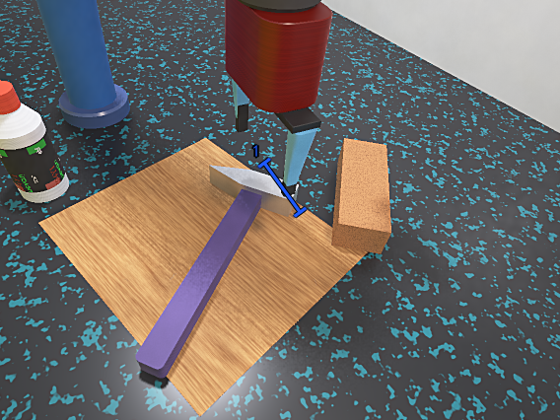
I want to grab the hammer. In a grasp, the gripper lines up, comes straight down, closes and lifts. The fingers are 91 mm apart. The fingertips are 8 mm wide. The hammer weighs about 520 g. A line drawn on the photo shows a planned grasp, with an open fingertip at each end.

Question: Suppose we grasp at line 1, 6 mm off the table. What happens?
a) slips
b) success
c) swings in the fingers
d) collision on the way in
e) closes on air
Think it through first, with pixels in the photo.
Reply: Open fingertips: (264, 162) and (300, 212)
Way in: clear.
The fingers overlap it by 21 mm from their tips.
They meet a corner or a slope.
That's too steep for friction to hold.
Answer: a
